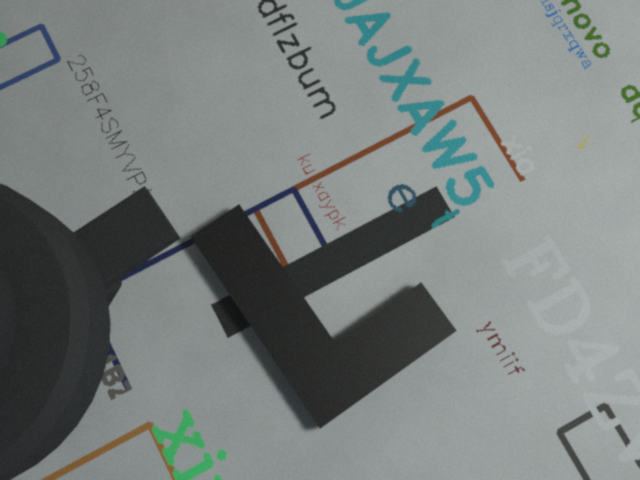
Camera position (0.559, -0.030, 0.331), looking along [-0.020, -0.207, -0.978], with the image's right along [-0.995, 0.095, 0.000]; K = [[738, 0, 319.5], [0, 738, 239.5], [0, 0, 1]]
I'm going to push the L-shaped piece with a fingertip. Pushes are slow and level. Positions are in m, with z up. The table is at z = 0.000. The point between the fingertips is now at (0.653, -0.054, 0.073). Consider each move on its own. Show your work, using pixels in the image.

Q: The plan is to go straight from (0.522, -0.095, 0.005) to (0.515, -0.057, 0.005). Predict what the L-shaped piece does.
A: Center of mass: (315, 321)
Path: (387, 241) to (412, 323)
Looking along the push, its line passes 0.041 m left of the center of mass.
Pushing on the left turns it clockwise.
Answer: It slides, and turns clockwise by about 20° (seen from above).

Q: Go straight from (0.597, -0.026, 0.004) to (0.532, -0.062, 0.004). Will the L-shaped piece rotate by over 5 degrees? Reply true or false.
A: Center of mass: (315, 321)
Path: (233, 414) to (372, 317)
Looking along the push, its line passes 0.013 m right of the center of mass.
Pushing on the right turns it counterclockwise.
Answer: true

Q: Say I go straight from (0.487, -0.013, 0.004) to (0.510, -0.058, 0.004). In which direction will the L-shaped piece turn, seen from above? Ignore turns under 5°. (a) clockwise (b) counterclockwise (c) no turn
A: Center of mass: (315, 321)
Path: (489, 419) to (423, 320)
Looking along the push, its line passes 0.041 m right of the center of mass.
Pushing on the right turns it counterclockwise.
Answer: b

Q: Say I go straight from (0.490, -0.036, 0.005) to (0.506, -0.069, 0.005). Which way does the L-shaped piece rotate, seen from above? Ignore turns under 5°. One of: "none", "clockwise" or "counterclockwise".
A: Center of mass: (315, 321)
Path: (475, 365) to (429, 295)
Looking along the push, its line passes 0.049 m right of the center of mass.
Pushing on the right turns it counterclockwise.
Answer: counterclockwise

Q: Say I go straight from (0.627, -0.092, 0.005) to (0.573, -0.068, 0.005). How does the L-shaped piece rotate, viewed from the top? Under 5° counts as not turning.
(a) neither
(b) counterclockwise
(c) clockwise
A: Center of mass: (315, 321)
Path: (155, 270) to (279, 310)
The line of the push goes through the center of mass.
The fingertip meets that side 53° from head-on, so it slides along it, and the force ends up left of the center of mass.
That turns it clockwise.
Answer: c
